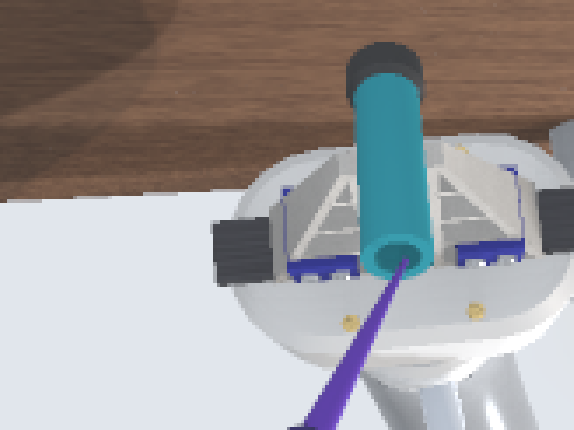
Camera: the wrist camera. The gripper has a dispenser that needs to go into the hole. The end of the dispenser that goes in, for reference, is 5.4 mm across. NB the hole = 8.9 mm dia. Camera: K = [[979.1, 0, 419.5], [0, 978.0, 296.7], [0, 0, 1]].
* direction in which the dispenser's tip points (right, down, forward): [0.33, -0.69, 0.65]
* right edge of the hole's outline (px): (421, 255)
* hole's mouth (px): (398, 257)
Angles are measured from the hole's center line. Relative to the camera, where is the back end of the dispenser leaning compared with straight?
Toward the camera
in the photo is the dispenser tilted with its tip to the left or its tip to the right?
right
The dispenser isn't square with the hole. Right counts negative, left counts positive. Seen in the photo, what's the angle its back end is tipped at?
23°
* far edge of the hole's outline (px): (399, 272)
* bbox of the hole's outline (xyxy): [374, 242, 421, 272]
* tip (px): (406, 259)
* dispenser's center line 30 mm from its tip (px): (343, 380)
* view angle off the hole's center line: 51°
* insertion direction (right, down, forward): [-0.07, -0.80, 0.59]
